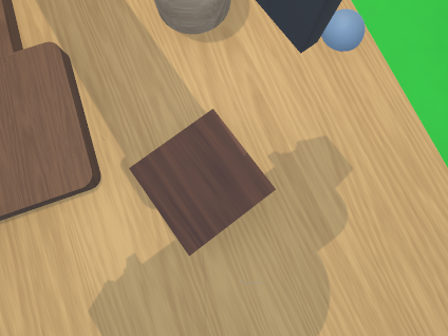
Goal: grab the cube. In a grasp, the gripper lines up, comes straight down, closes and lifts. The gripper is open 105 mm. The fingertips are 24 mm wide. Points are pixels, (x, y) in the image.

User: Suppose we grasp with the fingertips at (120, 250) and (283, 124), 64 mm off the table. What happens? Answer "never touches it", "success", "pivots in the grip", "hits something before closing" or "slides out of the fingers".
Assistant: never touches it
